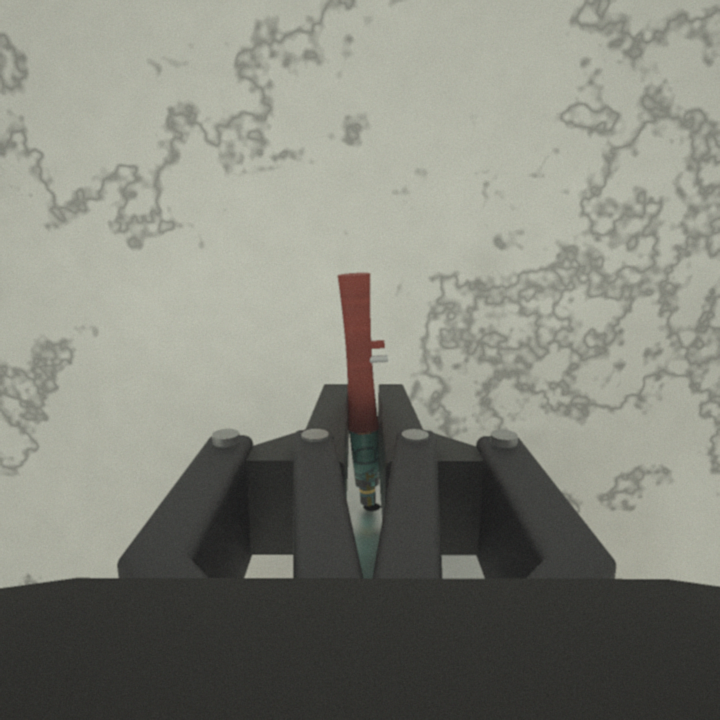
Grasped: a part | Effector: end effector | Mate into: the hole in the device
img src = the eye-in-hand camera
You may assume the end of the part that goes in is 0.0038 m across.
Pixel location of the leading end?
(368, 502)
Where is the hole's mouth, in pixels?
(372, 506)
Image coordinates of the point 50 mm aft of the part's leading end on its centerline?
(354, 287)
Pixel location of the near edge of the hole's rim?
(372, 511)
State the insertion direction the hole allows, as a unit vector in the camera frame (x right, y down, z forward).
[0.02, 0.96, 0.27]
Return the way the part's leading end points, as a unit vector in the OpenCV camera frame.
[0.06, 0.96, 0.27]
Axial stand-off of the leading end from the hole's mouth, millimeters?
1.6 mm
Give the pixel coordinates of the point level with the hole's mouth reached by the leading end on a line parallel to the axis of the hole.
(368, 508)
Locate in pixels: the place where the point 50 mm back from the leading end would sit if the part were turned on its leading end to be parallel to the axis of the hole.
(363, 287)
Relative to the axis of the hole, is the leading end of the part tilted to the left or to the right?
right
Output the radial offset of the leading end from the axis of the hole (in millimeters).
1.0 mm
